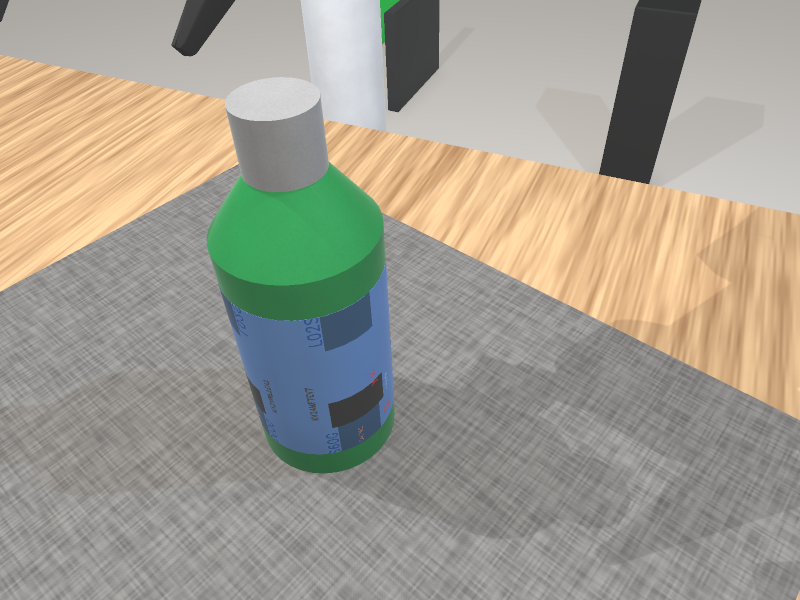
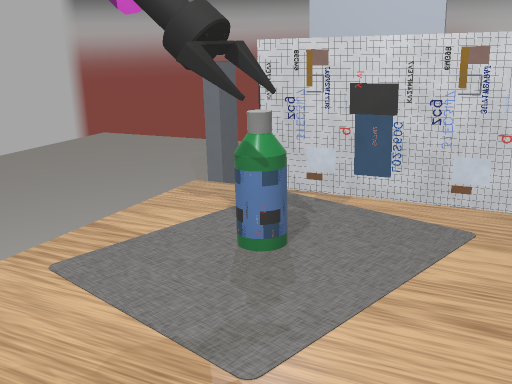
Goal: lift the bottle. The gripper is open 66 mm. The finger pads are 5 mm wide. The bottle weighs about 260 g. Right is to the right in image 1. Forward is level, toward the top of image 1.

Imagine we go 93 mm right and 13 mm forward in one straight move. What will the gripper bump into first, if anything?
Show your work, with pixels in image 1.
Path of the gripper's tip: (79, 33) to (426, 4)
Height above the table: 179 mm to 179 mm
Nothing is in the way.
Answer: Nothing
